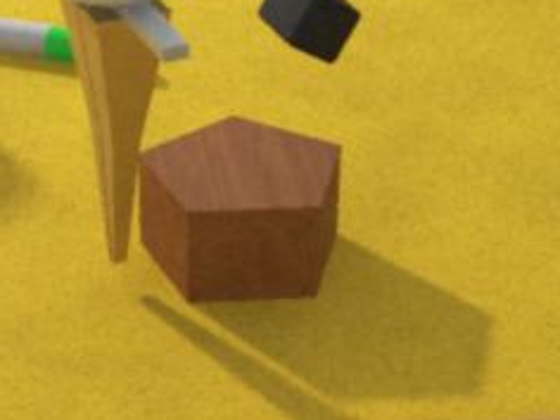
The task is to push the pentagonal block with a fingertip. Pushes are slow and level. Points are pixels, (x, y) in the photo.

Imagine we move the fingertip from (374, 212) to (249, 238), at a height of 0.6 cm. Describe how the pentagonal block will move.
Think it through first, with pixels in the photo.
In the photo, it goes mostly left.
The center of mass is at (243, 210). Projected to the push's height, it's at (242, 240).
The push's line passes through the center of mass.
Pushing left, through the center of mass, slides it with almost no turn.
Answer: It slides along with almost no turn.
